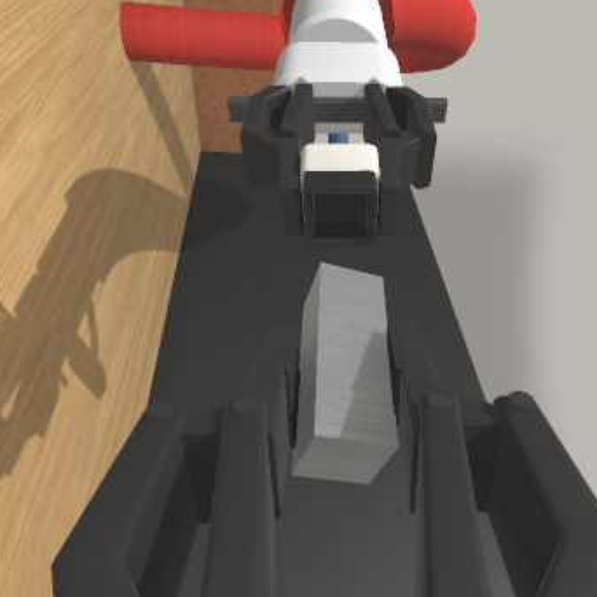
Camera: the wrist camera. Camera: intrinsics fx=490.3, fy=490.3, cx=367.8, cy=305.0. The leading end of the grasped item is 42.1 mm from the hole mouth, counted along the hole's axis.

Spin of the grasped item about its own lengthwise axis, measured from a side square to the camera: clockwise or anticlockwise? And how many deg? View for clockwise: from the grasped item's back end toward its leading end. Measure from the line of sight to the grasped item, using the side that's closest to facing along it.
18 degrees clockwise
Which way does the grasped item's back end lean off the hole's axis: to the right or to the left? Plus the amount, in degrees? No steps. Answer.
0 degrees
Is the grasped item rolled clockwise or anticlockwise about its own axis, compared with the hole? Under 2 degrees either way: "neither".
clockwise
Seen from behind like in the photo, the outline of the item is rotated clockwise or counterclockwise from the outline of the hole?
clockwise
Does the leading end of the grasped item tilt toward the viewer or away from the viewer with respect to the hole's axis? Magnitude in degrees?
2 degrees away
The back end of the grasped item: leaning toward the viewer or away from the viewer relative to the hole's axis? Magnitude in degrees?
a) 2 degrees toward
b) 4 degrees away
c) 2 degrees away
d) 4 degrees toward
a
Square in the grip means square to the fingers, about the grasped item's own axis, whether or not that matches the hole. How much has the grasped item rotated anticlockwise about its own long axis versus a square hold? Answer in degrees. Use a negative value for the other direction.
-19
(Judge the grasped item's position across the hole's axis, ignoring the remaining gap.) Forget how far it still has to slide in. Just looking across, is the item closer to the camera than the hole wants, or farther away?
closer
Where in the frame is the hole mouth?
[340, 219]
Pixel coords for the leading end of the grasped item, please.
[342, 292]
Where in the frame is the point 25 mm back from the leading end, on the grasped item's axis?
[342, 358]
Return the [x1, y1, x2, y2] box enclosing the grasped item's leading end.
[303, 261, 382, 318]
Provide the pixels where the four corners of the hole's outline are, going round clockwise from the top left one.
[312, 197], [368, 197], [366, 240], [315, 240]
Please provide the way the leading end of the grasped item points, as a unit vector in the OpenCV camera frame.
[-0.04, -0.72, 0.70]
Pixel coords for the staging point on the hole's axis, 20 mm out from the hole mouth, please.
[341, 256]
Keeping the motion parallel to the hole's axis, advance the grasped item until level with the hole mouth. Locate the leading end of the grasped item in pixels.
[340, 206]
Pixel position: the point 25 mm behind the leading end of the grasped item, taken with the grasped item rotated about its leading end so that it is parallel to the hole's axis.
[343, 360]
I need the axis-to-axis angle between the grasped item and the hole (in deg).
2
